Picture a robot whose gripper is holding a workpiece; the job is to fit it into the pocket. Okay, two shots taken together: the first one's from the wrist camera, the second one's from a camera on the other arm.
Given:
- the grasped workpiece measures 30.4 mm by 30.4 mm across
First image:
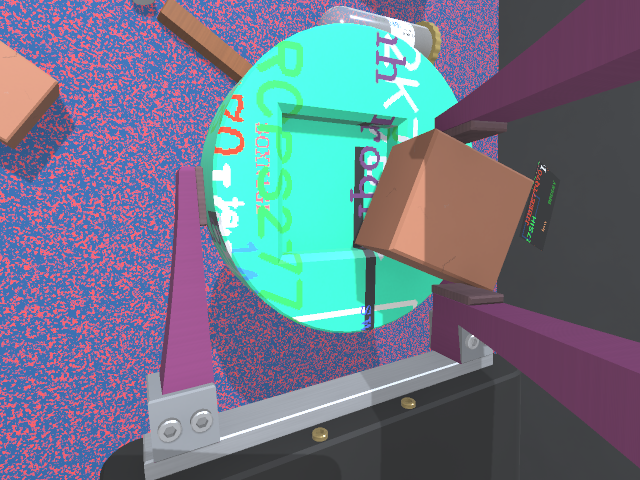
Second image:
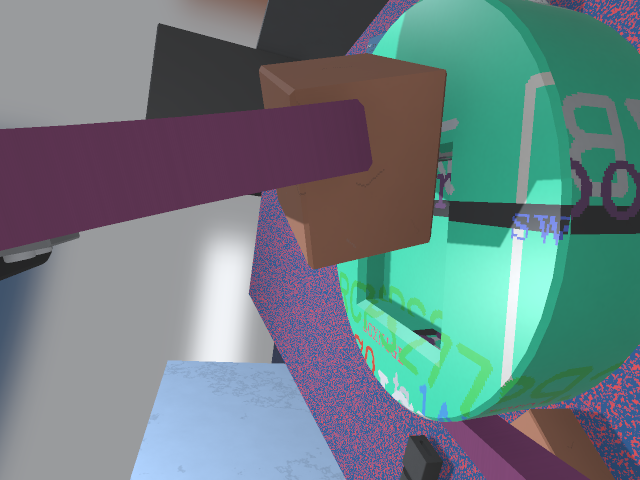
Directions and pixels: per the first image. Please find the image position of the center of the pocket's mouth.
(347, 186)
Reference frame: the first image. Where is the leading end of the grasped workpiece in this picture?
(415, 214)
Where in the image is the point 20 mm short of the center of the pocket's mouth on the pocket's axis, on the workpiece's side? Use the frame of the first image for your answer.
(390, 184)
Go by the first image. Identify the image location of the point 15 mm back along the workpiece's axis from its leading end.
(444, 214)
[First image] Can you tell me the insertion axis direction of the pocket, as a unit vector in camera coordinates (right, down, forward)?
[-0.44, -0.11, 0.89]
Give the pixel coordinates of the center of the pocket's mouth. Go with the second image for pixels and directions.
(392, 243)
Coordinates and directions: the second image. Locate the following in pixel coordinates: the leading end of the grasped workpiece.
(399, 141)
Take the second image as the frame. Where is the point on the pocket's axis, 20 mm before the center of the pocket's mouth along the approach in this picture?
(309, 245)
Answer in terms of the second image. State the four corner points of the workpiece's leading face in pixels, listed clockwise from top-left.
(371, 56), (447, 73), (430, 236), (371, 181)
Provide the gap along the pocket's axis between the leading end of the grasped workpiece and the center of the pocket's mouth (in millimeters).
3.6
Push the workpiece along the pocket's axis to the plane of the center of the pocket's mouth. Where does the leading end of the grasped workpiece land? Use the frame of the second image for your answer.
(415, 142)
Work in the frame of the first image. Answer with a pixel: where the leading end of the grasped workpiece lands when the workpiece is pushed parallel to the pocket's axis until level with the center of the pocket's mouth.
(408, 214)
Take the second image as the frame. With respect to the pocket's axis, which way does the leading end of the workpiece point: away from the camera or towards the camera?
towards
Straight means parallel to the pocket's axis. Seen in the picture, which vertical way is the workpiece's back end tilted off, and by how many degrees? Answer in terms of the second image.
Down, 12°
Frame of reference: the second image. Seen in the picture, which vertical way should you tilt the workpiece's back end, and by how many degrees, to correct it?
Up, 12°
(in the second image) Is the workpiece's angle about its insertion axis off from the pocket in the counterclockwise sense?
No.
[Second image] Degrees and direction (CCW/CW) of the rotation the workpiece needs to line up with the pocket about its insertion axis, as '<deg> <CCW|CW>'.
23 CCW
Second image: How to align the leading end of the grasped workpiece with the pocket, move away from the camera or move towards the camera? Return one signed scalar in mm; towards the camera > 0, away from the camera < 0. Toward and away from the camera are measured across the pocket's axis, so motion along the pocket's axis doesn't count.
-8.0
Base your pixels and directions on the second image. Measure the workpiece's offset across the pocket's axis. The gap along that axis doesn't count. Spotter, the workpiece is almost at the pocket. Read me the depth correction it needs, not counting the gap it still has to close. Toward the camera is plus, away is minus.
-8.0 mm
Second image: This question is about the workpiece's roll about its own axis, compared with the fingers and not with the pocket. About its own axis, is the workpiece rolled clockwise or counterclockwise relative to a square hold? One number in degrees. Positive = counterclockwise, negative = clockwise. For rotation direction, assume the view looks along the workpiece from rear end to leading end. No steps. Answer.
-23
